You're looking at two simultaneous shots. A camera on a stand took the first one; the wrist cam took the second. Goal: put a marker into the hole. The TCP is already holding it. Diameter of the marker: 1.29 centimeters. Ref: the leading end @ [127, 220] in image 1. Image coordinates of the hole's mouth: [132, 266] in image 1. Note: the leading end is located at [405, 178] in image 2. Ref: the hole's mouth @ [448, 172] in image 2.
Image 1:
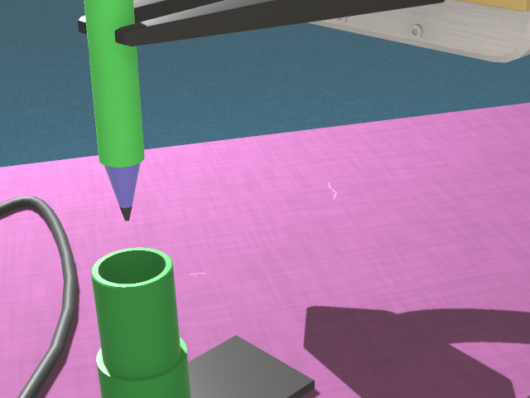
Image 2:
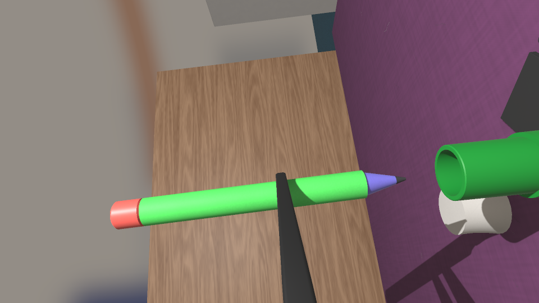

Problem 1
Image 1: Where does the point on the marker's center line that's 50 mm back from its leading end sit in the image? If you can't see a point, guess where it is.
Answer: [113, 53]
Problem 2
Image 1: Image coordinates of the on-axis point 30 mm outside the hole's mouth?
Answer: [122, 176]
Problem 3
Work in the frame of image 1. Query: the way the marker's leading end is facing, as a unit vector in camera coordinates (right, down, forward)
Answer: [0.01, 0.91, 0.41]
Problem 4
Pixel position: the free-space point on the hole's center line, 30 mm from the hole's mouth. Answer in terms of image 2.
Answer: [380, 179]
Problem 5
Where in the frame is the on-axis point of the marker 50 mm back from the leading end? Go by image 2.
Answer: [296, 192]
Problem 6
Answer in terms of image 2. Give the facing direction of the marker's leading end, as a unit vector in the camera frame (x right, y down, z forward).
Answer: [0.99, -0.13, -0.01]
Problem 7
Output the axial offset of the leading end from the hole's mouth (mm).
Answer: 17.7 mm
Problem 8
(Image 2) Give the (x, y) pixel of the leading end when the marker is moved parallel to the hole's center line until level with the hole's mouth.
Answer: [444, 174]
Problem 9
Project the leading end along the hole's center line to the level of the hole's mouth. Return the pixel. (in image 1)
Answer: [132, 272]
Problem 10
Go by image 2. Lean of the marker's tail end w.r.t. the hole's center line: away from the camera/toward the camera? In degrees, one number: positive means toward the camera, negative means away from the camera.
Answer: +1
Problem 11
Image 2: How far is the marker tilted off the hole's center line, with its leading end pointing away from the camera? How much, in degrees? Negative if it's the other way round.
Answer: +1
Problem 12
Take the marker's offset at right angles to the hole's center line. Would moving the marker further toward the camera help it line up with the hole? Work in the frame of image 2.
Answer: Yes
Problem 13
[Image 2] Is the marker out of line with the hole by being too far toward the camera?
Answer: No
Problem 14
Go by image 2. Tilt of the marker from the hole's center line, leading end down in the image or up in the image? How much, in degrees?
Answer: Up, 1 degree
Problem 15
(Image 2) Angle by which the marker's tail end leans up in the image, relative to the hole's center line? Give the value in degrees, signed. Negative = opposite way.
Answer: -1
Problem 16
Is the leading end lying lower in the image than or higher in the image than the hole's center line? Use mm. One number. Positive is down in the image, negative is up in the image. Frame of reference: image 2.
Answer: +0.7
